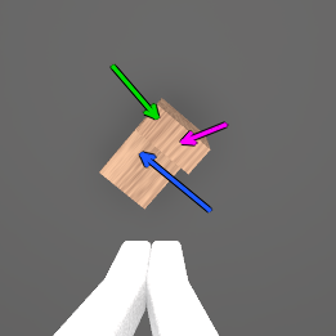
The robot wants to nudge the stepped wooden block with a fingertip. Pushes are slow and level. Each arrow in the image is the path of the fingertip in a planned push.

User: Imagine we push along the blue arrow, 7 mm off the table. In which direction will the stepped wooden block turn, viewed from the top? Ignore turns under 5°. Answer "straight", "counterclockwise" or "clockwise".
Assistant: clockwise
